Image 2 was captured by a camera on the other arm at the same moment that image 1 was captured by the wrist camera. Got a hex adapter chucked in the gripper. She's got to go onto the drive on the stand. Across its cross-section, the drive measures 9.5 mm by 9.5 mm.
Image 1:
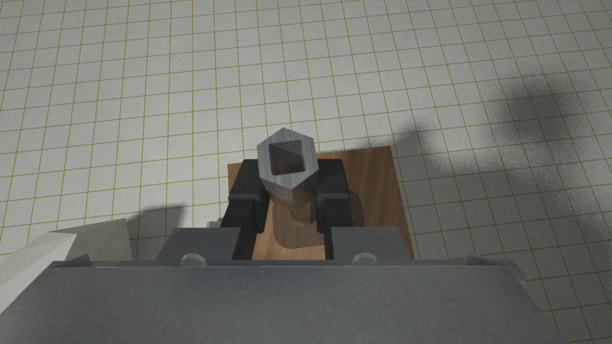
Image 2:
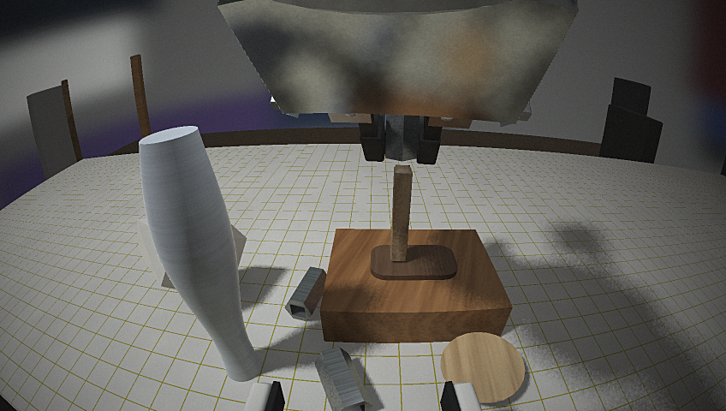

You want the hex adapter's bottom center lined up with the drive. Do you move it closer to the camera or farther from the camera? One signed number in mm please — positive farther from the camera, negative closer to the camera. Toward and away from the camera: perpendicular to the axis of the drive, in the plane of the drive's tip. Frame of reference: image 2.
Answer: -0.6
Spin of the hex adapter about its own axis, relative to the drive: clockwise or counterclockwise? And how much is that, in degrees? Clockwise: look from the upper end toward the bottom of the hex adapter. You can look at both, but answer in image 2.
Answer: counterclockwise, 1 degree
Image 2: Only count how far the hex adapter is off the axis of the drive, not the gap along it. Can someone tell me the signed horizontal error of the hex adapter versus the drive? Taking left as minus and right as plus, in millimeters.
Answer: -1.8 mm
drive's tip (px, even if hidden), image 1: (297, 194)
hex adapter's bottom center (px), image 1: (292, 188)
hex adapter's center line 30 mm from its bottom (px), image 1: (288, 162)
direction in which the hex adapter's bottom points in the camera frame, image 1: [0.01, 0.30, 0.95]
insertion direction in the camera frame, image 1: [0.01, 0.30, 0.95]
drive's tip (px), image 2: (403, 166)
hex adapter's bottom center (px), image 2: (400, 155)
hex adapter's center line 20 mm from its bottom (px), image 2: (401, 119)
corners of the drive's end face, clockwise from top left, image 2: (395, 164), (409, 164), (411, 169), (396, 169)
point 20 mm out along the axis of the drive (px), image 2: (404, 130)
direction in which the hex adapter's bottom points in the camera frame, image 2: [0.00, 0.89, 0.46]
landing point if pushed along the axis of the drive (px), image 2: (400, 166)
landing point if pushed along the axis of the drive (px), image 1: (293, 192)
